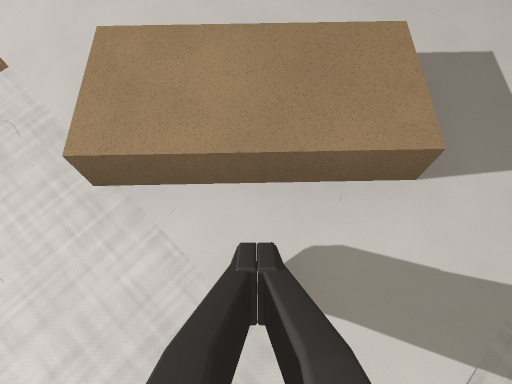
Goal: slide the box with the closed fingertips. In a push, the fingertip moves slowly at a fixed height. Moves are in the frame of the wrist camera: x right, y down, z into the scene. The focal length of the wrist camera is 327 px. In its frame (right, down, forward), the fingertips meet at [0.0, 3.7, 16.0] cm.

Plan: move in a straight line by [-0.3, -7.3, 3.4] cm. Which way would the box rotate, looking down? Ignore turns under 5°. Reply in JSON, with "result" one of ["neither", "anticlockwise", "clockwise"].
{"result": "neither"}
